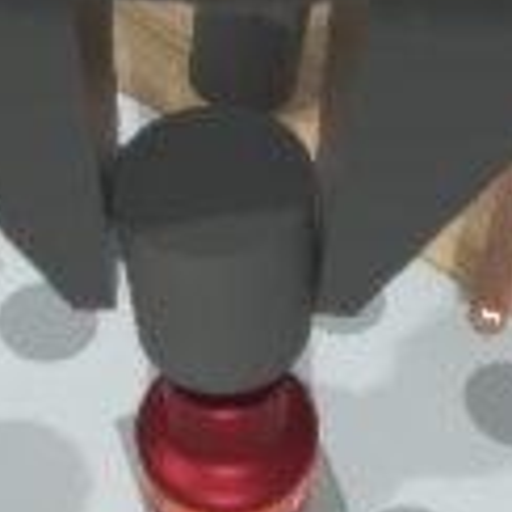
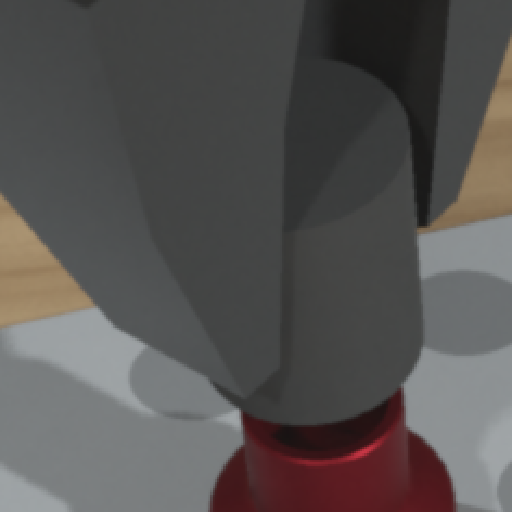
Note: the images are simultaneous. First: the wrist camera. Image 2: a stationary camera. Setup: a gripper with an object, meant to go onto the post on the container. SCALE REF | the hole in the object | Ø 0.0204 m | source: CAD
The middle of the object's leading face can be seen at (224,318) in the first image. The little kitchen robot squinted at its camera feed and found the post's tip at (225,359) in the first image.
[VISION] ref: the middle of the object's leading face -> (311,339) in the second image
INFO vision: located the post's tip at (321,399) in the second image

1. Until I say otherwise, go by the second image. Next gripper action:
It's lined up and straight, so slide it straight on.
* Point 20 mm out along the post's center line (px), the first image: (223,277)
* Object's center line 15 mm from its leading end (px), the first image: (218,252)
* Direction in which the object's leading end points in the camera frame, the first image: [0.07, 0.44, 0.89]
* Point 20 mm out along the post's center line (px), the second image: (308,275)
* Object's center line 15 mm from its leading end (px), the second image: (298,245)
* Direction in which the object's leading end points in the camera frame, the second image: [0.09, 0.57, 0.81]
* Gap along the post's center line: 10 mm
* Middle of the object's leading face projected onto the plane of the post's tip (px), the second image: (317,397)
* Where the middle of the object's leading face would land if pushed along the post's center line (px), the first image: (225,356)
